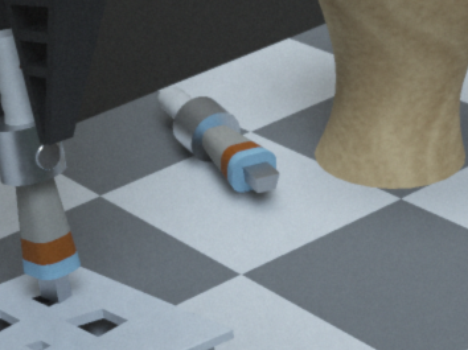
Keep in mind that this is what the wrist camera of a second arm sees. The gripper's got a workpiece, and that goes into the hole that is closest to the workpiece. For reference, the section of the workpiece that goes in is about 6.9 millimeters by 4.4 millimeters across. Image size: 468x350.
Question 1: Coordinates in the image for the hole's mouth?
[49, 298]
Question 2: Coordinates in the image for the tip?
[58, 297]
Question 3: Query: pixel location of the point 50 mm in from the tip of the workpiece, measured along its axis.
[14, 82]
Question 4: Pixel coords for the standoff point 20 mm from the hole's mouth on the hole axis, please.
[35, 216]
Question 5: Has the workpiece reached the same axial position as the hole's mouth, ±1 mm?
yes
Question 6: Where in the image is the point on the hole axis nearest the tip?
[49, 297]
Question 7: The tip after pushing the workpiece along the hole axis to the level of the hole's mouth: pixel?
[58, 298]
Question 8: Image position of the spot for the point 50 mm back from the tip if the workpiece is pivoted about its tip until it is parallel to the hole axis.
[22, 79]
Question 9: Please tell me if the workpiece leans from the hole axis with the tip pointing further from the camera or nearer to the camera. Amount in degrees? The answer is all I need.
further, 1°
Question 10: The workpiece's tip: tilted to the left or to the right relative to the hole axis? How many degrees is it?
right, 2°
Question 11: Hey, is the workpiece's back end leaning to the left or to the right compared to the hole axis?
left
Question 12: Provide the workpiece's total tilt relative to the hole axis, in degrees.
2°
